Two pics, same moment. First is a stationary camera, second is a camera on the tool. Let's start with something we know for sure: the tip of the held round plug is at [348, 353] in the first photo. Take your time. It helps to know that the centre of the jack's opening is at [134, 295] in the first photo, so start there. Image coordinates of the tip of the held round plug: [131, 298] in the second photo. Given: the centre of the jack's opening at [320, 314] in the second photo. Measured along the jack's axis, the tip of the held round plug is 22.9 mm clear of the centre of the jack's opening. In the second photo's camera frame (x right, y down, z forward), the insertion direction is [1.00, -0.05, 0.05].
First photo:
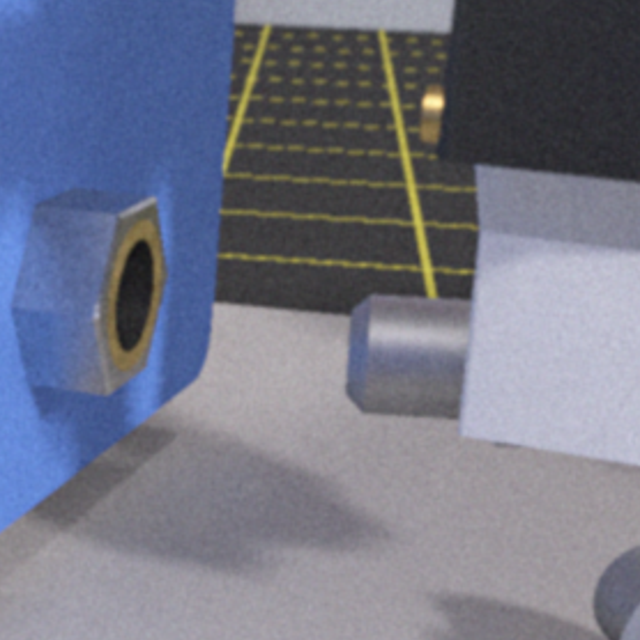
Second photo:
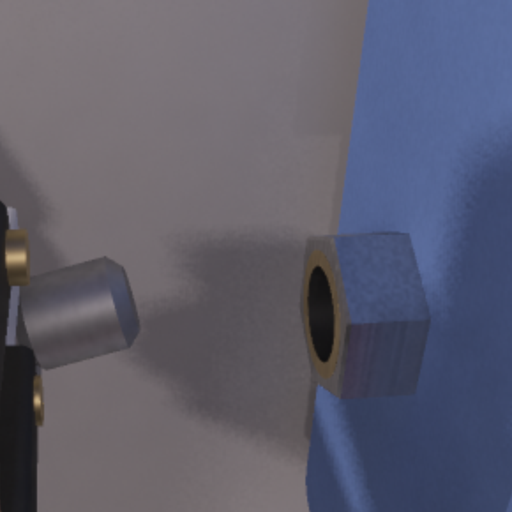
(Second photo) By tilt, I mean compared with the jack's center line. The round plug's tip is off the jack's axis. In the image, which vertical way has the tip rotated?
Up
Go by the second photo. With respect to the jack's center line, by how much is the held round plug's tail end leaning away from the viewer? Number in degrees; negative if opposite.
+7
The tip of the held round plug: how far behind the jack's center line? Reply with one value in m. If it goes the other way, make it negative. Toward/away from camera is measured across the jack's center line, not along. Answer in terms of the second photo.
+0.0004
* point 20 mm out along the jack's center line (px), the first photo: [327, 321]
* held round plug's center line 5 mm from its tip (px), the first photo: [401, 356]
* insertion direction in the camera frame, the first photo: [-0.90, -0.15, 0.42]
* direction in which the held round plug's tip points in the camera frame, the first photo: [-0.98, -0.07, 0.21]
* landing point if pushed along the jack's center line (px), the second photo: [317, 287]
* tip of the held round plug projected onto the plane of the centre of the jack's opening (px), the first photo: [125, 321]
